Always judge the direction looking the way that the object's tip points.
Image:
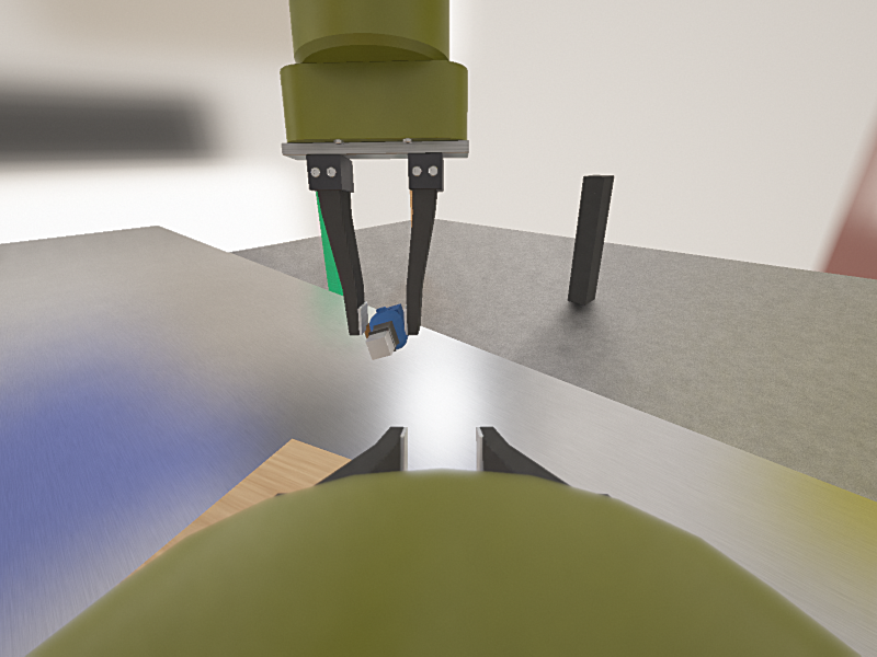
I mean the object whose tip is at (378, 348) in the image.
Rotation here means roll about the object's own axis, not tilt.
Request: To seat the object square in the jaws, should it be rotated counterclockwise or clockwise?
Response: Counterclockwise
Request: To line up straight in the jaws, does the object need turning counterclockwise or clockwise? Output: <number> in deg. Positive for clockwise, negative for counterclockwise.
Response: -16
